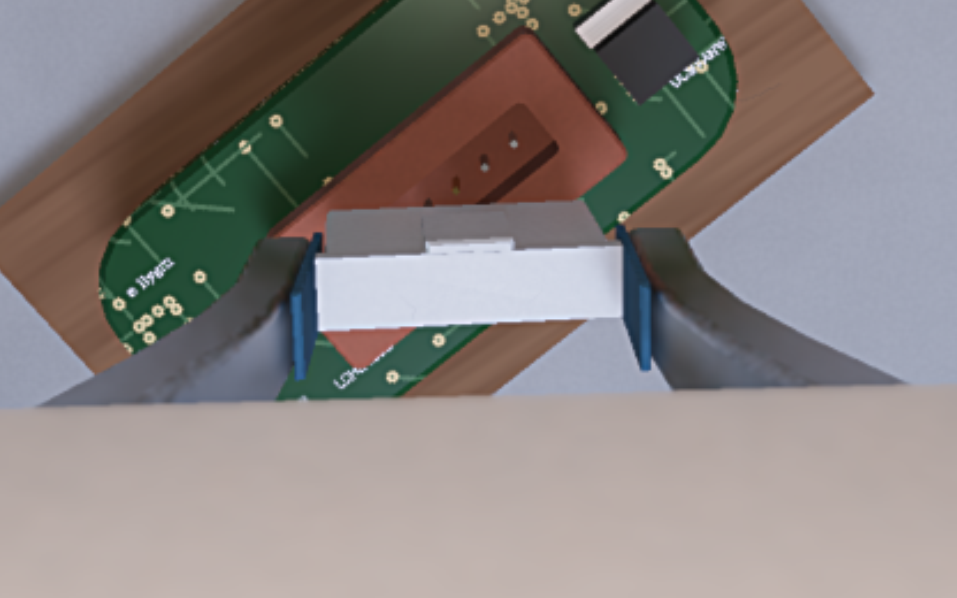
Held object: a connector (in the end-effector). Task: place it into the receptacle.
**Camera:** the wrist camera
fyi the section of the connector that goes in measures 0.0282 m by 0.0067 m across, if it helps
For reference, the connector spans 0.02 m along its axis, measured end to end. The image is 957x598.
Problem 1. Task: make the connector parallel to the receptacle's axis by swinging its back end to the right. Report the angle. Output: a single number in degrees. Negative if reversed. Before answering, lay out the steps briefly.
Leading end at (457, 234)
10 mm back along its center line: (464, 260)
If it were straight, that would be at (456, 257)
The difference has a component of 7.2 px to the right
At about 9.74 px/mm, that's 7.2 / 9.74 = 0.7 mm
Its back end leans asin(0.7 / 10) = 4° that way, so its leading end points to the left
So: -4
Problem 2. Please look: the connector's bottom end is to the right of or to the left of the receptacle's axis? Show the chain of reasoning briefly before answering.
Leading end at (457, 234), receptacle at (441, 205)
Gap along the axis ≈ 4.3 mm
Pushed straight in, it lands at (457, 225)
Its miss has a component of 16.5 px to the right
Scale that way ≈ 8.98 px/mm
Offset = 16.5 / 8.98 = 1.8 mm
So: right
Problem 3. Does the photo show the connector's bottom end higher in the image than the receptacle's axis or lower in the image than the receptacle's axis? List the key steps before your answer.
Leading end at (457, 234), receptacle at (441, 205)
Gap along the axis ≈ 4.3 mm
Pushed straight in, it lands at (457, 225)
Its miss has a component of 19.8 px toward the bottom of the picture
Scale that way ≈ 8.76 px/mm
Offset = 19.8 / 8.76 = 2.3 mm
So: lower
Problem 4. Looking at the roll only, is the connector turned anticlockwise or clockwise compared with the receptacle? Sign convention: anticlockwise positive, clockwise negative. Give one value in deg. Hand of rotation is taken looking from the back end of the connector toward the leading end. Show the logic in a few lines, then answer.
Across its leading end, its midline runs from (327, 240) to (586, 229)
Matched to the receptacle, that would run from (358, 315) to (557, 152)
So it's rolled about 38° clockwise
So: -38
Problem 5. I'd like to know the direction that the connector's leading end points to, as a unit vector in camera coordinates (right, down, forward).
[-0.08, -0.23, 0.97]
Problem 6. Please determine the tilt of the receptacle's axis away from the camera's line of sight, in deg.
13°
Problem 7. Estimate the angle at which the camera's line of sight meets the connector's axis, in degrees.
16°
